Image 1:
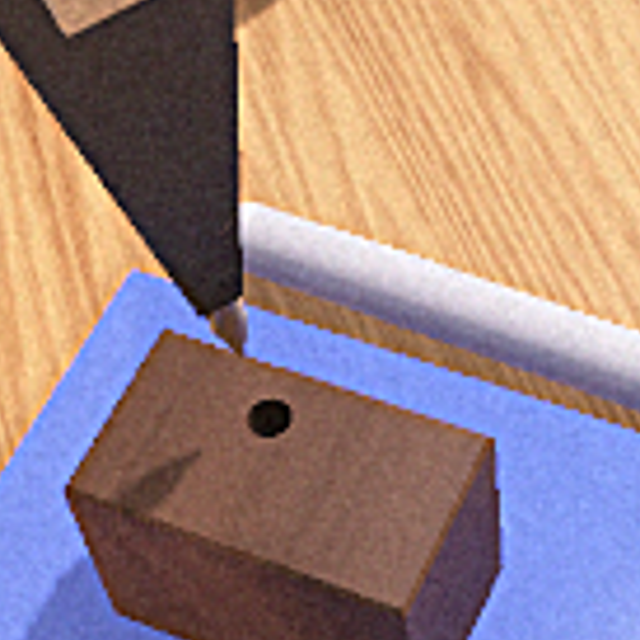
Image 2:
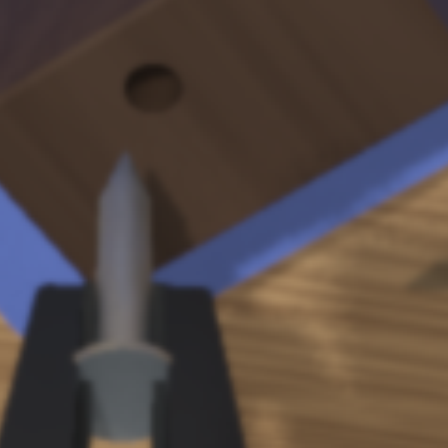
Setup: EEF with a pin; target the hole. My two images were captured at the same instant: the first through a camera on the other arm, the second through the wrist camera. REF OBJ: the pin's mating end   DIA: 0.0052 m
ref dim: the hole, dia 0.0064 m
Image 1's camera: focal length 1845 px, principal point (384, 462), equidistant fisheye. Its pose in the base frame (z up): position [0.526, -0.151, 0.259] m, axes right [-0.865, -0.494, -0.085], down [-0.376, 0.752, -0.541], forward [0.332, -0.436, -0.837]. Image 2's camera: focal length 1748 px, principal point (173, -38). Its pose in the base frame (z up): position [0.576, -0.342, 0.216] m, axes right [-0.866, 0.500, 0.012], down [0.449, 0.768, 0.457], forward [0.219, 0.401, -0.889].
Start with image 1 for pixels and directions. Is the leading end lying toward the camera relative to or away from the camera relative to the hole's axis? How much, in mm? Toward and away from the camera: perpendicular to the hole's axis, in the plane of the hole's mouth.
away, 2.5 mm
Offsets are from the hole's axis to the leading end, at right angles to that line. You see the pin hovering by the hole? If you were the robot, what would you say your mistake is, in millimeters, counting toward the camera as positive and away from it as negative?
-2.5 mm
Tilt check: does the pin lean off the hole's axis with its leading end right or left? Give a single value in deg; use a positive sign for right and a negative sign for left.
5
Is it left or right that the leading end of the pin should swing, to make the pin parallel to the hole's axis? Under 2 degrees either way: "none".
left
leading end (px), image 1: (242, 354)
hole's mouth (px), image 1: (269, 418)
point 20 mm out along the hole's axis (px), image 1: (247, 329)
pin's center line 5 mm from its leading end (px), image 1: (233, 333)
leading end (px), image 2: (126, 155)
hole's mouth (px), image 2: (152, 88)
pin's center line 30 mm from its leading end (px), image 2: (122, 370)
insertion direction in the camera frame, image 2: [-0.01, -0.46, 0.89]
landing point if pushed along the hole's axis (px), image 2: (127, 94)
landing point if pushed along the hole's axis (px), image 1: (255, 406)
